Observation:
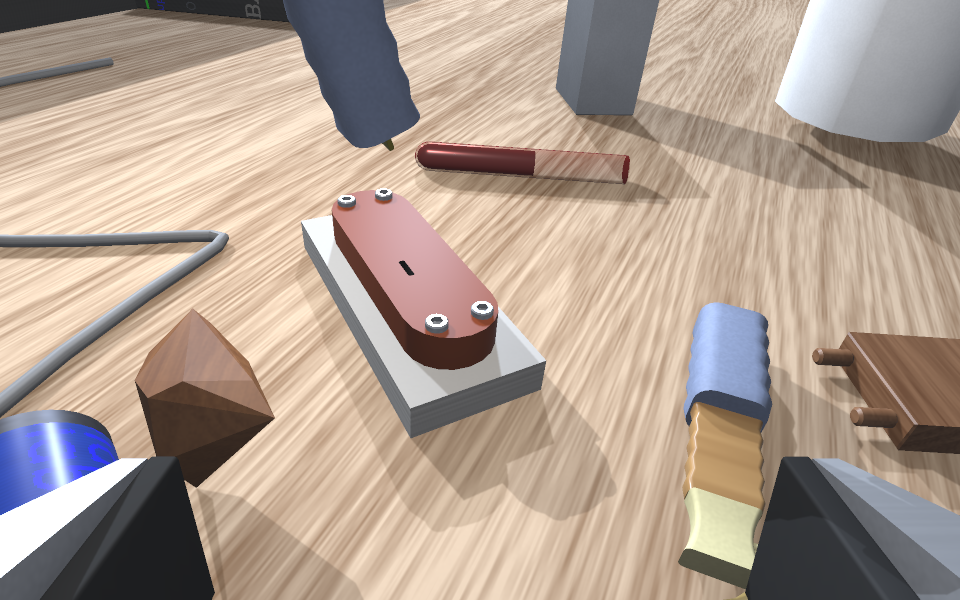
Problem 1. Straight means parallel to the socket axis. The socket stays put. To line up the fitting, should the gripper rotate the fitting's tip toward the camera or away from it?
Rotate the tip 9° toward the camera.

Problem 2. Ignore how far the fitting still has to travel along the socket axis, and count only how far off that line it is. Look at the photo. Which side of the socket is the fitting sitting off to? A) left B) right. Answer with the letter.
A

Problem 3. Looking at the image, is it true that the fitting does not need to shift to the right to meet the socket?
No

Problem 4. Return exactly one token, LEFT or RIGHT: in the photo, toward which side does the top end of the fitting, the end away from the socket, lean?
LEFT

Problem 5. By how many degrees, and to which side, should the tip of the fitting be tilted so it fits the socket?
17° to the left

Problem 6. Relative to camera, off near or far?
Near

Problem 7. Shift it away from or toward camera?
Away

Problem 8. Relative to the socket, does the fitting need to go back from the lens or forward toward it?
Back from the lens, 3.4 mm.
